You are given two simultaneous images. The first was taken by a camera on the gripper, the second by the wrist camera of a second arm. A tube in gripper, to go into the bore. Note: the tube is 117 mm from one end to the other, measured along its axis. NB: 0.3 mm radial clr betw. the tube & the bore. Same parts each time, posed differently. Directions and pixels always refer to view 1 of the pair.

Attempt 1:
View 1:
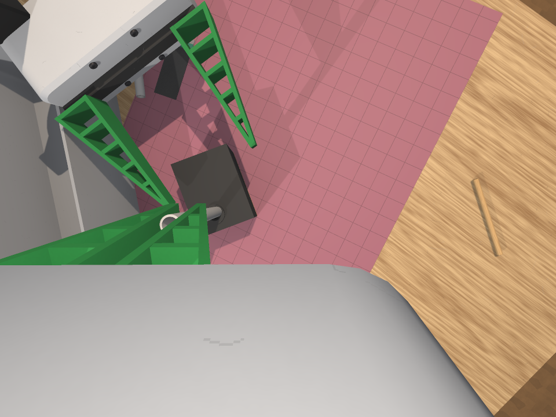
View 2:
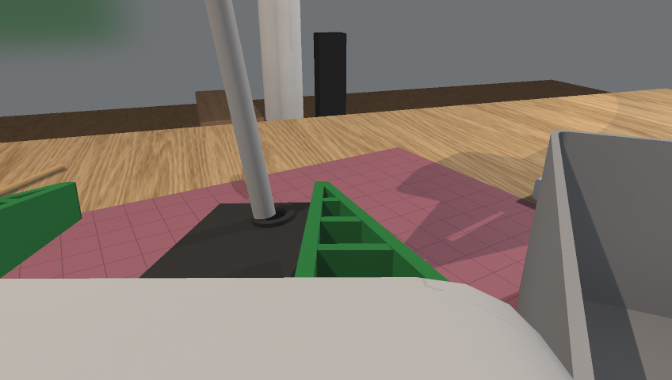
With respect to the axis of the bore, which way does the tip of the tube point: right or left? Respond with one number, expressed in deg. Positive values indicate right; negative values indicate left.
-3
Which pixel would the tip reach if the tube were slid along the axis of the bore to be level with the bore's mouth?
(216, 211)

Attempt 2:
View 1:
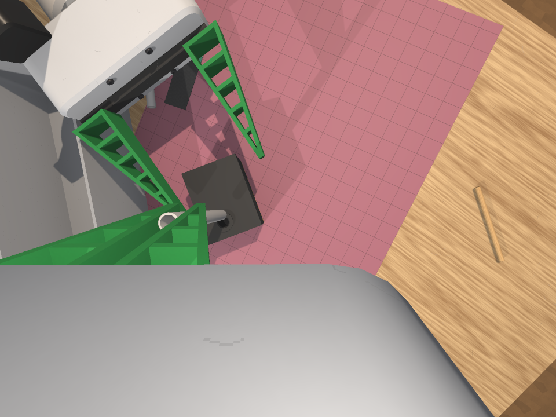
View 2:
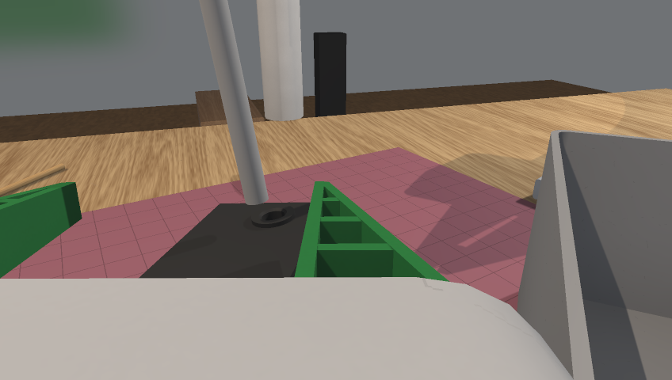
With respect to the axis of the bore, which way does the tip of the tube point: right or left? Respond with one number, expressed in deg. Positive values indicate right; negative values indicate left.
-1
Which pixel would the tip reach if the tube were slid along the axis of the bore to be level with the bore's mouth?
(223, 214)

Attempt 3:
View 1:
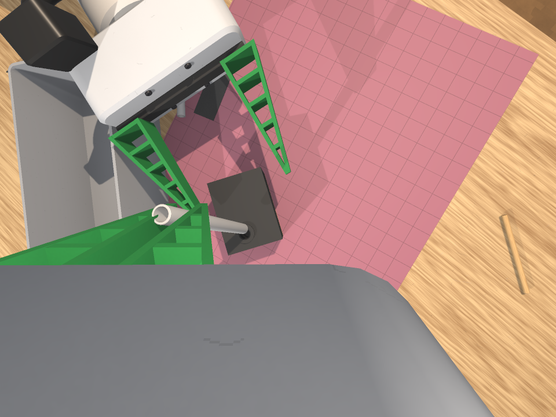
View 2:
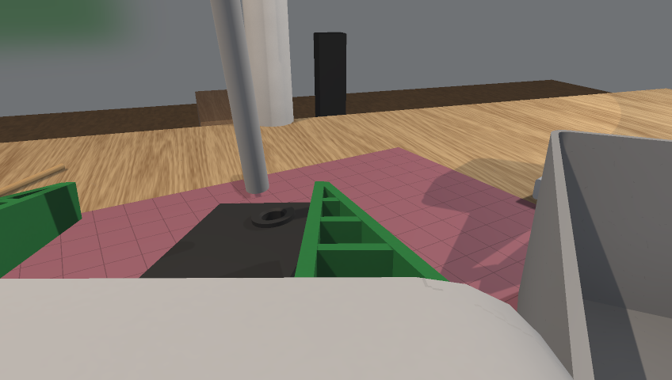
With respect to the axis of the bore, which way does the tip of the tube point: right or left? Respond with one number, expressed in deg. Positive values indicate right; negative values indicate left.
7
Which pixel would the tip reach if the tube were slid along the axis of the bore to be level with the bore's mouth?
(245, 228)

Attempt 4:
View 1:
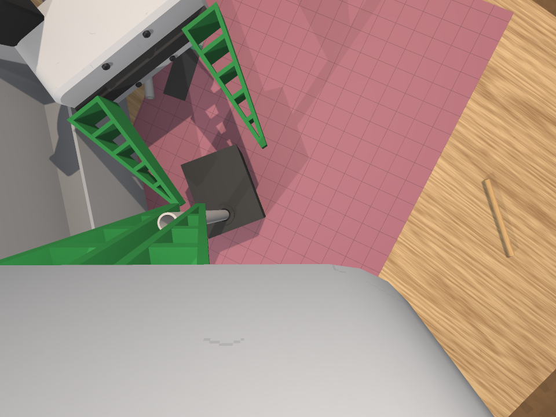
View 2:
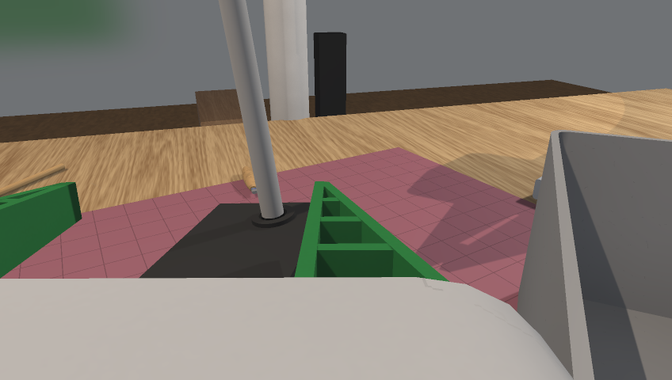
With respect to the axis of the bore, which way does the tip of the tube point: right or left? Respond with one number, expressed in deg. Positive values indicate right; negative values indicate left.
0
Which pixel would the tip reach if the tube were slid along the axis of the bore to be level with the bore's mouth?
(224, 214)

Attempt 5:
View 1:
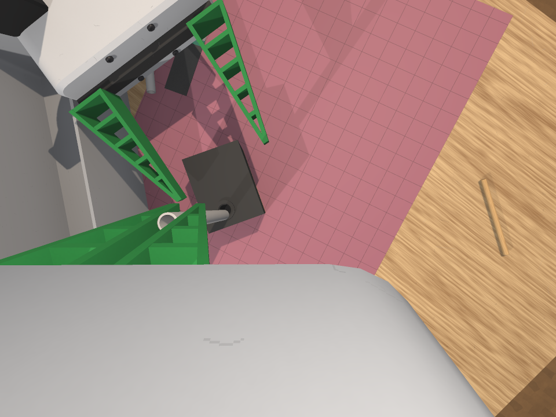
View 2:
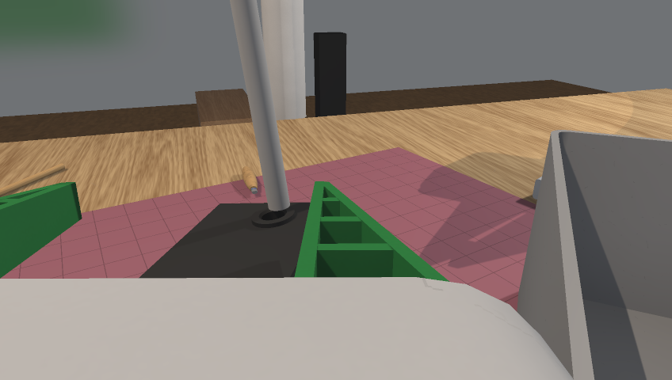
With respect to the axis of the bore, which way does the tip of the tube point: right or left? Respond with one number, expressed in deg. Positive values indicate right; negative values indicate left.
1
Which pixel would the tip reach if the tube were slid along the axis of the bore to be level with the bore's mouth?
(224, 214)

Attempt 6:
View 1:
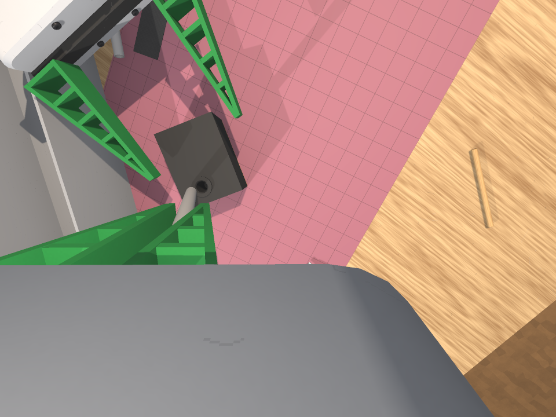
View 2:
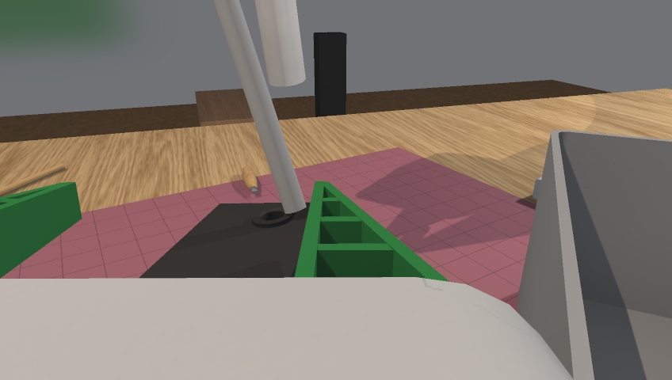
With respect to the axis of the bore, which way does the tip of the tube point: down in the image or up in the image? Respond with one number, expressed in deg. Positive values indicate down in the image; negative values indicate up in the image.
-7
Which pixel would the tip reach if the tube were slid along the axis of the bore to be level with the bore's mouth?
(191, 191)
